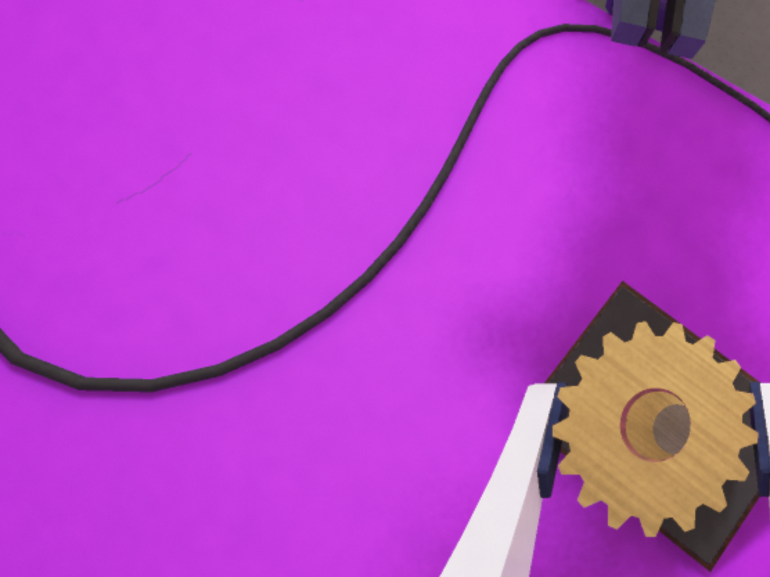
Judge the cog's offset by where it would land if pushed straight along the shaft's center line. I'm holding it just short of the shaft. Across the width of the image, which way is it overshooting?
To the left.
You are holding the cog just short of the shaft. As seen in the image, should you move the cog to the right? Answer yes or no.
Yes
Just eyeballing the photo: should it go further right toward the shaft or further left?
It should go further right.
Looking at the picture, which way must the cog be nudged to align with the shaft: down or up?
Down
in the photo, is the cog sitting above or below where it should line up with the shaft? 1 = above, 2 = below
1
